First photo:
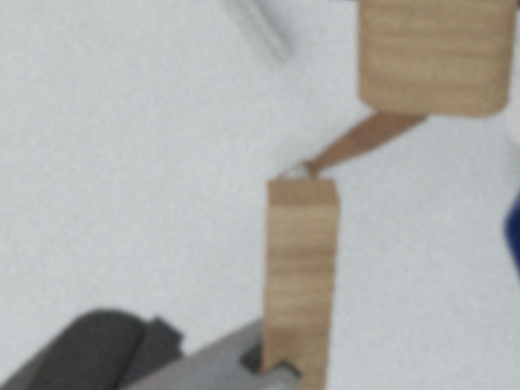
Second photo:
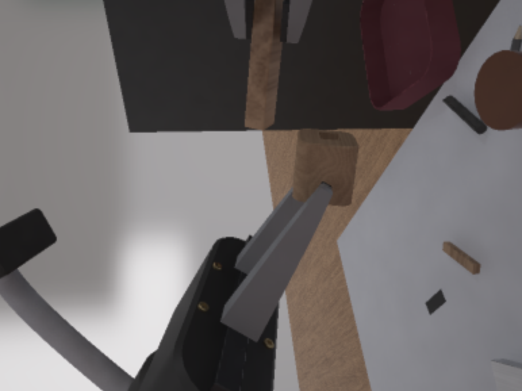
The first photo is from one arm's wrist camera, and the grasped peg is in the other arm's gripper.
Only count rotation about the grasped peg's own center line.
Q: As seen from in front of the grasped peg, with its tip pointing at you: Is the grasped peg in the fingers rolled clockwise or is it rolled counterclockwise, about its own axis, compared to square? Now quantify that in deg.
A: counterclockwise, 18.6°
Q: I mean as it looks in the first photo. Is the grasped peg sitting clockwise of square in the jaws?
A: no
